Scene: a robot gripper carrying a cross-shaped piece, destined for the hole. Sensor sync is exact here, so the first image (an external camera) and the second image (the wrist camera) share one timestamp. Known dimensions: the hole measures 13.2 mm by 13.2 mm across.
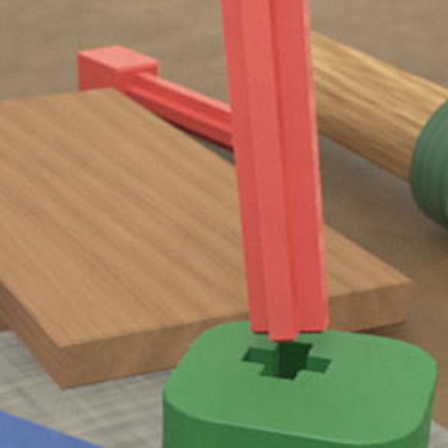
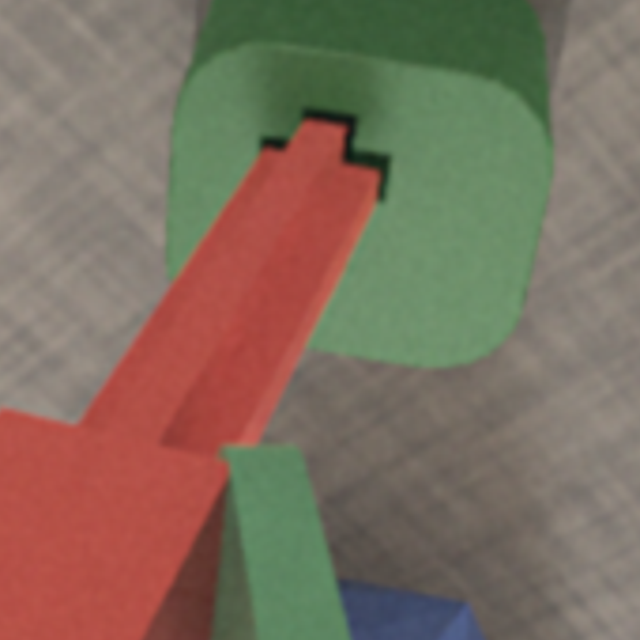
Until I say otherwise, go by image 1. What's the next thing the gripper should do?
Swing the cross-shaped piece's rear end 8° right and 6° closer to the camera, pivoting on its tip. Move the cross-shaped piece 1.6 mm closer to the camera. Then push it straight in.
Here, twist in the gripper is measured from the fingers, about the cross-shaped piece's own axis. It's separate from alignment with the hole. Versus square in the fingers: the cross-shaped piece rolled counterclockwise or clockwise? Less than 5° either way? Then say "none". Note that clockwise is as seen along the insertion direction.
none
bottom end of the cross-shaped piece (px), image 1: [290, 331]
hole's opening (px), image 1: [286, 359]
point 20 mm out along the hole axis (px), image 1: [294, 236]
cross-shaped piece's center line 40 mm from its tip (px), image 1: [269, 64]
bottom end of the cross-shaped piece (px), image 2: [321, 174]
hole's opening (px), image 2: [323, 169]
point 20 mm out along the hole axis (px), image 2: [302, 278]
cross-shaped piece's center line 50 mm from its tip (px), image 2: [157, 453]
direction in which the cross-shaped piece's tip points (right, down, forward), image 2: [0.40, -0.58, 0.71]
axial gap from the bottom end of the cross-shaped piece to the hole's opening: 3.9 mm
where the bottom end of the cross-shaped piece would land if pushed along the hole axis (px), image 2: [324, 155]
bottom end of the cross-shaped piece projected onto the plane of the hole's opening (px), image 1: [288, 354]
